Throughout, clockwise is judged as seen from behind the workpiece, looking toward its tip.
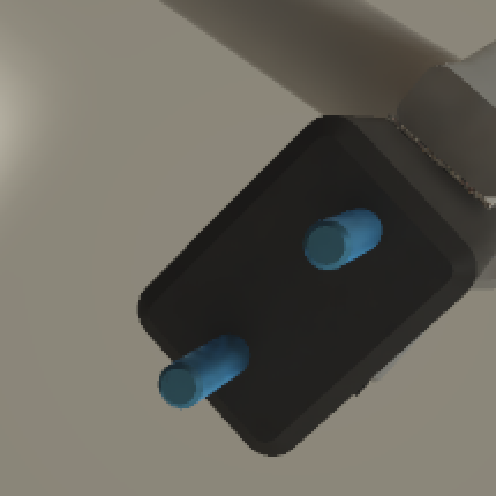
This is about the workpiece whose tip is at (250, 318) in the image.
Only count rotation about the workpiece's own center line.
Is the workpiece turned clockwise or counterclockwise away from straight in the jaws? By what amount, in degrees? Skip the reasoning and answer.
Counterclockwise, 5°
